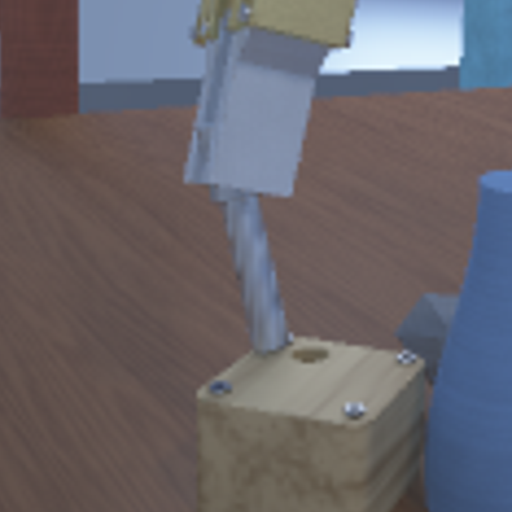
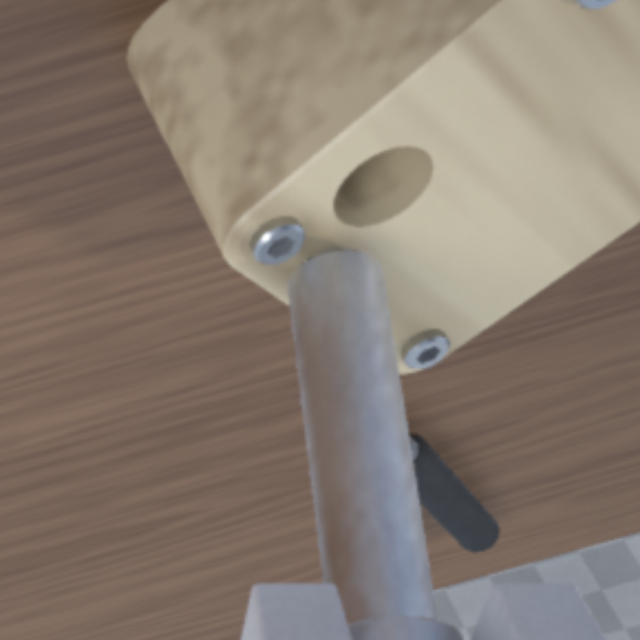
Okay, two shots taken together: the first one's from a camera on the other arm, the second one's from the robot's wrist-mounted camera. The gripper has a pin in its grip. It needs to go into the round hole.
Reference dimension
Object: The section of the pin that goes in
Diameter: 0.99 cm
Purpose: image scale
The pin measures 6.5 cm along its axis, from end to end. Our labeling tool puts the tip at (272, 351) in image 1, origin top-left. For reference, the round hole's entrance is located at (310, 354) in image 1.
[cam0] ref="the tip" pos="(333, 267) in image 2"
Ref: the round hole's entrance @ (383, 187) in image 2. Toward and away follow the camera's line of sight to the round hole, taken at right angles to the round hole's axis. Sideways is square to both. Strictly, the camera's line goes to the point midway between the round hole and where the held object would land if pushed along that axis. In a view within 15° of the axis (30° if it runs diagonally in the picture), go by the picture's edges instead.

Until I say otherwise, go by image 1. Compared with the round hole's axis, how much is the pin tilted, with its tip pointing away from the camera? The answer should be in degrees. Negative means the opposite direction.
-10.3
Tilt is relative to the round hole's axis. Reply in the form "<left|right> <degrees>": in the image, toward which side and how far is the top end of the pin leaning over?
left 12.9
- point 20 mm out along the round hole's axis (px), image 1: (312, 287)
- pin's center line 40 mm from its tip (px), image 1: (241, 211)
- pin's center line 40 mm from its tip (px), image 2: (380, 604)
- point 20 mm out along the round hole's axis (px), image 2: (467, 325)
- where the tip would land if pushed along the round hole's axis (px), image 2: (328, 260)
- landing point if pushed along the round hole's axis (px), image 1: (272, 355)
